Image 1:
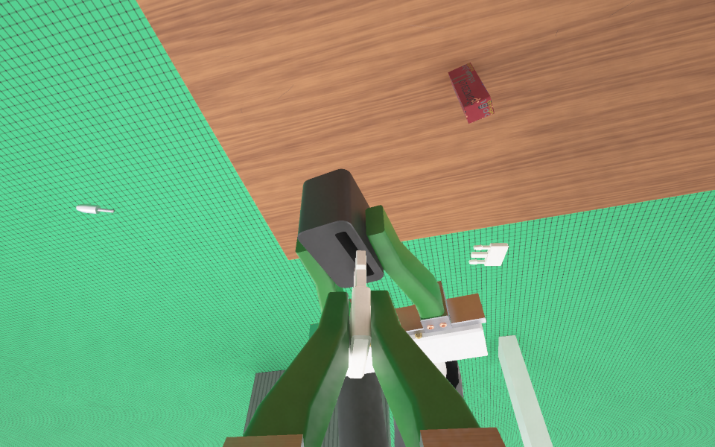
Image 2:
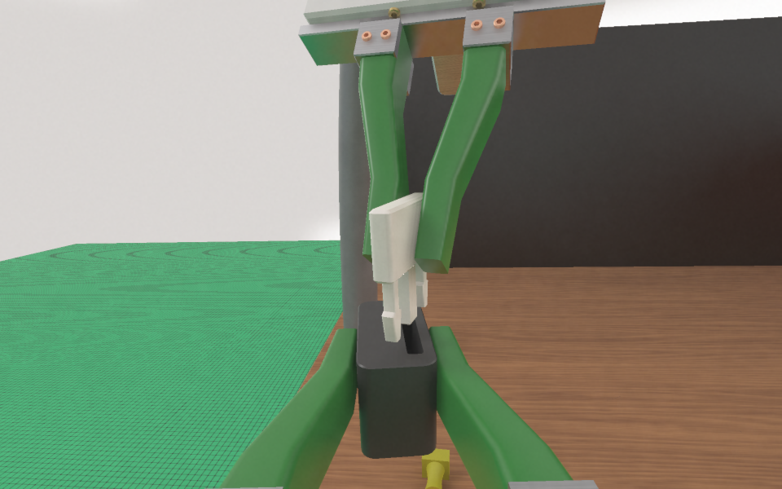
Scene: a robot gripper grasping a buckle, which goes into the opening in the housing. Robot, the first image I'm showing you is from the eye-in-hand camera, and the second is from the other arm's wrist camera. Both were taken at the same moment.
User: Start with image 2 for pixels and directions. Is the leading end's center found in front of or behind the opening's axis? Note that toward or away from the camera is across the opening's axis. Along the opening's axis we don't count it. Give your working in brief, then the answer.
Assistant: Image 2: leading end at (408, 320), opening at (409, 327)
Image 1: leading end at (358, 271), opening at (355, 255)
Let g be the gap along the axis, d the offset away from image 2's camera, and s the offset to the right in image 2
s ≈ -0.5 mm
In image 2 it looks 2.3 mm out along the axis: 0.88 g + 0.47 d = 2.3
In image 1 it looks 7.8 mm out along the axis: 0.8 g - 0.58 d - 0.16 s = 7.8
Solving: g = 5.6 mm, d = -5.6 mm
=> in front

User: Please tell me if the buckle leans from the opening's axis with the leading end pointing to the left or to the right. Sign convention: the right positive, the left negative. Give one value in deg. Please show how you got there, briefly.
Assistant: Leading end at (408, 320)
30 mm back along its center line: (404, 239)
If it were straight, that would be at (407, 240)
The difference has a component of 2.4 px to the left
At about 2.93 px/mm, that's 2.4 / 2.93 = 0.8 mm
Its rear end leans asin(0.8 / 30) = 2° that way, so its leading end points to the right
=> +2

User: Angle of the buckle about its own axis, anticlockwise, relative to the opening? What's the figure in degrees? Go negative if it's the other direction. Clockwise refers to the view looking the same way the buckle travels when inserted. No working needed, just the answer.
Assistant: -26

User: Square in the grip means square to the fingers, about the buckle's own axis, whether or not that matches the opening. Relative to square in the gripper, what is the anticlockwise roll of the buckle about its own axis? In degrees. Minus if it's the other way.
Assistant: -5

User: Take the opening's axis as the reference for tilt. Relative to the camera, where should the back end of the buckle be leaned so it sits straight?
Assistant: Toward the camera

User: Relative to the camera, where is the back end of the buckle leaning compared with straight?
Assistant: Away from the camera
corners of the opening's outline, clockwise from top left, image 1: (334, 234), (345, 230), (375, 274), (365, 276)
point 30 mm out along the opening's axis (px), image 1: (357, 311)
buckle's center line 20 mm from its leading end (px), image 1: (358, 308)
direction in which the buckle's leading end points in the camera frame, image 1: [0.01, -0.73, 0.68]
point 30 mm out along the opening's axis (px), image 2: (408, 251)
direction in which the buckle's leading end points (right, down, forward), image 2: [0.05, 0.97, 0.25]
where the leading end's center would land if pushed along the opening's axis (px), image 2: (408, 334)
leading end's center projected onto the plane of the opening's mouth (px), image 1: (358, 262)
